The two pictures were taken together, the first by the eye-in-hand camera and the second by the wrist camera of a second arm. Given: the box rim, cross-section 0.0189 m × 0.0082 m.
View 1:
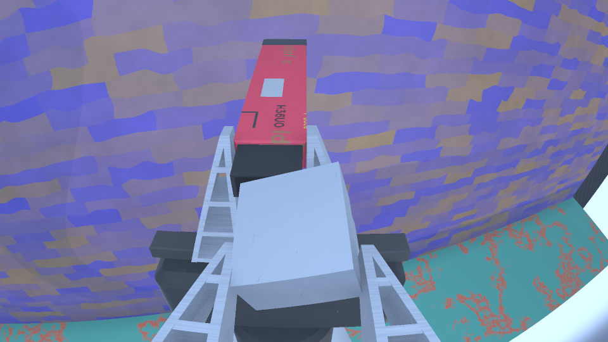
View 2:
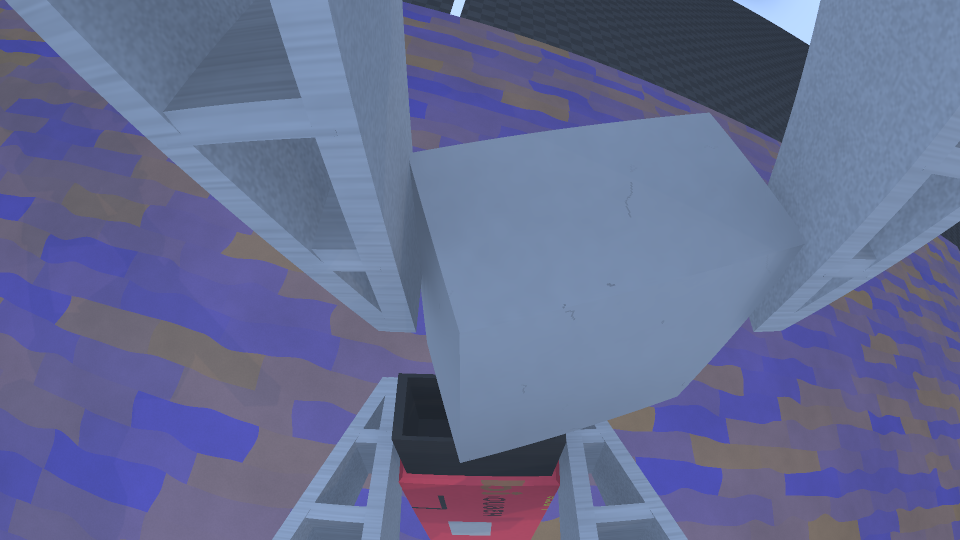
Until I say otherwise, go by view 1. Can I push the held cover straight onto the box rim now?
No. Tilt the held cover's rear end 2 degrees left and 3 degrees to the near side, pivoting on its leading end. Twist it 17 degrees clockwise, as seen from its rear end. Move the held cover 8 mm left and 3 mm to the far side. Then push it straight on.
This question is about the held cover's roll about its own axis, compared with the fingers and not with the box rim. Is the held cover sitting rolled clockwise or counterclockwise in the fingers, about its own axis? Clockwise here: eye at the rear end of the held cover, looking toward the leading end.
Counterclockwise
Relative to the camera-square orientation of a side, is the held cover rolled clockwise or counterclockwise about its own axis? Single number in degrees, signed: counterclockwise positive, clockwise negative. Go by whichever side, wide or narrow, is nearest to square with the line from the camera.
16
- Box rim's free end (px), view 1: (266, 187)
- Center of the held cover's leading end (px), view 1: (296, 190)
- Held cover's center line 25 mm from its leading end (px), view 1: (298, 280)
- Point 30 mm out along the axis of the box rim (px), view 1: (255, 288)
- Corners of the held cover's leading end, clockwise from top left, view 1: (240, 182), (338, 160), (349, 197), (260, 214)
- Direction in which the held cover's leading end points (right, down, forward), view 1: [-0.03, -0.72, 0.70]
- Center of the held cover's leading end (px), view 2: (553, 372)
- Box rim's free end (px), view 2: (479, 407)
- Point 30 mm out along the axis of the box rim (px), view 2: (477, 215)
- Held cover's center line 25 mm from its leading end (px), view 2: (608, 223)
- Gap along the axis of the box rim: 3 mm
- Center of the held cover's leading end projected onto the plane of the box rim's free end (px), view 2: (549, 386)
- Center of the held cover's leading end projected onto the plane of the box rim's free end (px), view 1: (296, 180)
